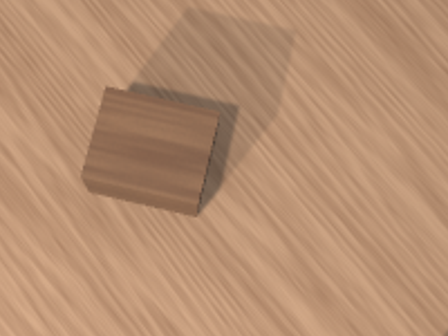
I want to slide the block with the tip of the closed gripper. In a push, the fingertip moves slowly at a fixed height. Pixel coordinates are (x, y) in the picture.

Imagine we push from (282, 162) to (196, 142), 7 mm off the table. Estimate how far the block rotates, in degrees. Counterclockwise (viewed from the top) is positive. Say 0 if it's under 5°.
10
